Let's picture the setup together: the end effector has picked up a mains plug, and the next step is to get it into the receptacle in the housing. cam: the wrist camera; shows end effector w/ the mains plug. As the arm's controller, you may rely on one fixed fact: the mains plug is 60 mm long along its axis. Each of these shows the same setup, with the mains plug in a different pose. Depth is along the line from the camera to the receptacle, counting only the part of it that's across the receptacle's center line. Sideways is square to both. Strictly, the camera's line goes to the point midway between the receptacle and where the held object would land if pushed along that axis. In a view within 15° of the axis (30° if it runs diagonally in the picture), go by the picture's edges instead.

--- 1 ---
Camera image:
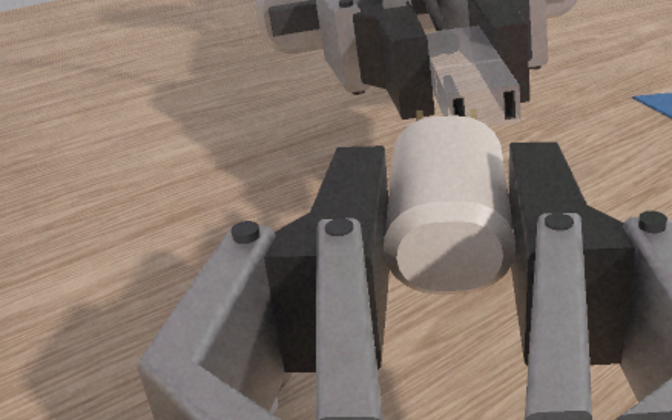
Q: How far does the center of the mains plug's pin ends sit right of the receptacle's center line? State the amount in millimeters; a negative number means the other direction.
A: -9.7
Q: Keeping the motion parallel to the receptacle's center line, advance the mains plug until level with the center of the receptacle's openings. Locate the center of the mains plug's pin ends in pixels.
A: (444, 115)
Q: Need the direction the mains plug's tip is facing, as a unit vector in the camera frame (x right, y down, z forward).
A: [-0.02, -0.51, 0.86]
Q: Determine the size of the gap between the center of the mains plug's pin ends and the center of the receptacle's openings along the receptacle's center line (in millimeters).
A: 3.0 mm

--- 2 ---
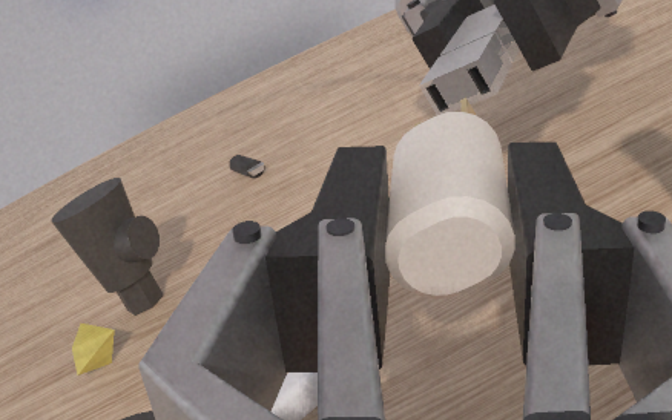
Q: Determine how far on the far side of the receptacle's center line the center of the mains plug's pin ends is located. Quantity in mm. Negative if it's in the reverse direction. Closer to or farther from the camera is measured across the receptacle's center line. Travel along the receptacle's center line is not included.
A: 0.8
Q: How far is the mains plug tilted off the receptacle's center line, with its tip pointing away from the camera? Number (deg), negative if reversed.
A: 11
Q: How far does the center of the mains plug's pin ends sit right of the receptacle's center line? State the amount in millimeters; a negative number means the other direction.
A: 1.5
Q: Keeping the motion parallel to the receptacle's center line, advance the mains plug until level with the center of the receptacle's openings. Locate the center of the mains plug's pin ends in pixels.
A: (461, 94)
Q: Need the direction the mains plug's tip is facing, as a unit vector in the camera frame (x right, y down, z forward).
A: [-0.02, -0.51, 0.86]
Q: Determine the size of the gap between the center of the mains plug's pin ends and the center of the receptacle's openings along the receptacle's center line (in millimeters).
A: 14.5 mm

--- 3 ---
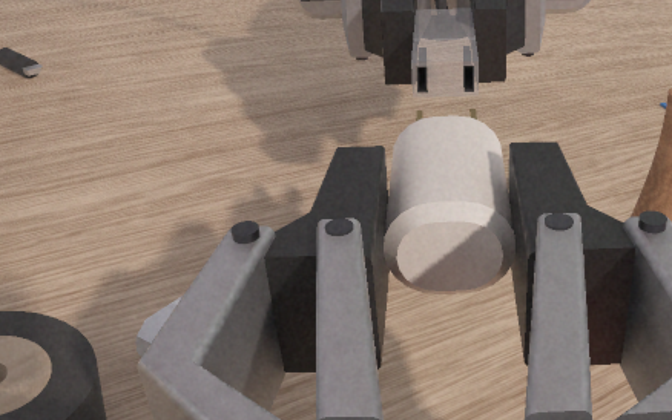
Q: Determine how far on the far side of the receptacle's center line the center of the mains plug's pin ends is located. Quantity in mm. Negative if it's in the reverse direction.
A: 0.0
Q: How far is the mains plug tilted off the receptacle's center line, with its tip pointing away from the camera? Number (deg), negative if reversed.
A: 0
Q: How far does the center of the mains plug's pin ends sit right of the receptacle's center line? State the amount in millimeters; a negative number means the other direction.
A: 0.0
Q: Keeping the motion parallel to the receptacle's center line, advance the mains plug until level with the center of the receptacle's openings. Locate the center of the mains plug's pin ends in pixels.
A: (445, 79)
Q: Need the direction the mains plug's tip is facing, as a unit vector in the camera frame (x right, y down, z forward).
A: [-0.02, -0.51, 0.86]
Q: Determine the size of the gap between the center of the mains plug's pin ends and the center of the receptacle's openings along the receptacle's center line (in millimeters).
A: 27.7 mm

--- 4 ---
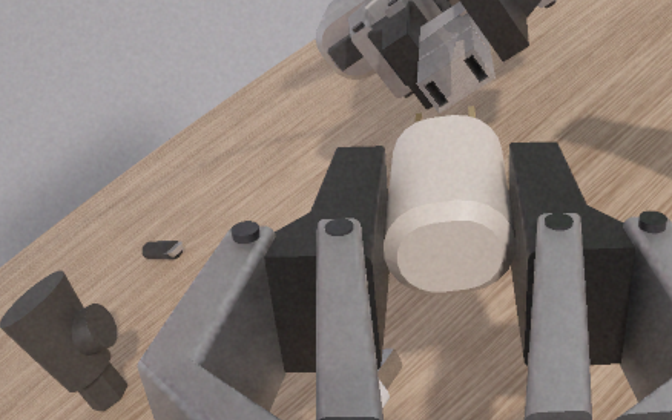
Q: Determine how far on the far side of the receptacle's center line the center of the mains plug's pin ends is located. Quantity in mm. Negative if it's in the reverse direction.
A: 1.8
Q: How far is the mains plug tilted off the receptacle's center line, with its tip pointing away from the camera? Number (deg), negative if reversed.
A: 0
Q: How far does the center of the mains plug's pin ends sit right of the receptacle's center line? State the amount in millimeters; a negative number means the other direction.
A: -2.8
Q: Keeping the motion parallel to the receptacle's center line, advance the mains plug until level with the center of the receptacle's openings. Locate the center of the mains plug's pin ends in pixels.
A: (445, 87)
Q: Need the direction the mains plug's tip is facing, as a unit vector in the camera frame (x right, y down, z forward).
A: [-0.02, -0.51, 0.86]
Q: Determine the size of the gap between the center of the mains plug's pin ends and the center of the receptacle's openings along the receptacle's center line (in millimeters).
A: 21.6 mm

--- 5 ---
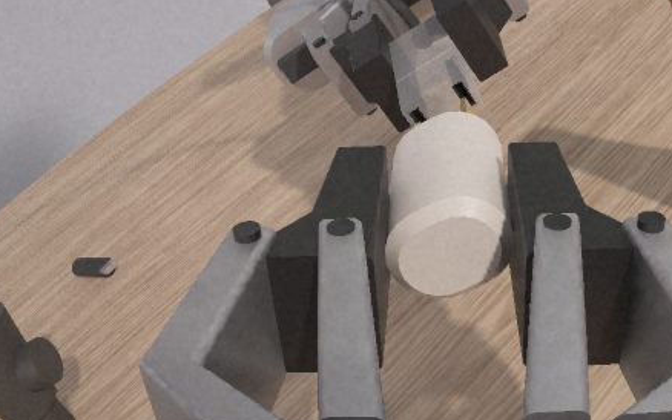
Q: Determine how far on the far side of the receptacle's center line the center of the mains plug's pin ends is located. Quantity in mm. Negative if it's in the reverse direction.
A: -0.2
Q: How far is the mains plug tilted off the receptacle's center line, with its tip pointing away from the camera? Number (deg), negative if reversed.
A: 3
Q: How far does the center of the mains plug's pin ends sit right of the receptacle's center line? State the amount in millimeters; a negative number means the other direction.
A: 0.1
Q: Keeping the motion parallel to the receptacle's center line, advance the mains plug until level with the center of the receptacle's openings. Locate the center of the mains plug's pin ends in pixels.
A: (442, 107)
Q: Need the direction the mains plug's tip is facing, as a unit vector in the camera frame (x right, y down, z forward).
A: [-0.02, -0.51, 0.86]
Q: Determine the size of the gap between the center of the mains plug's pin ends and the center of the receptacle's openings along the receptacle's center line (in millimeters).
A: 7.6 mm
